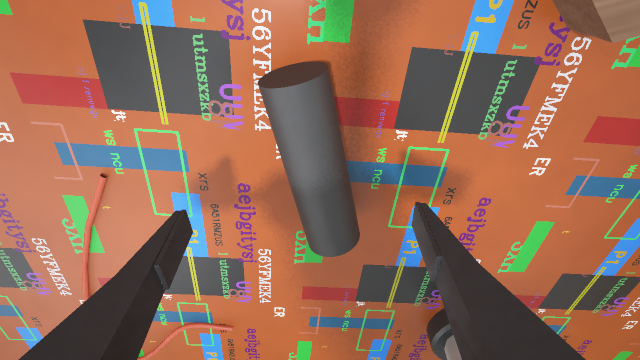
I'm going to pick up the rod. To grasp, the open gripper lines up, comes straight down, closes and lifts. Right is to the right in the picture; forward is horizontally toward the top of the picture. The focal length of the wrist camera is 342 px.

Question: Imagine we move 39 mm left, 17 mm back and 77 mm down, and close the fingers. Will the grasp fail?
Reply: Yes

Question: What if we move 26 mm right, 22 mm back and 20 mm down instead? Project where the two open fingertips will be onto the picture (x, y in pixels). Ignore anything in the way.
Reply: (256, 226) and (444, 220)

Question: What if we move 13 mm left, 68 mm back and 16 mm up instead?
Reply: (184, 335) and (376, 329)
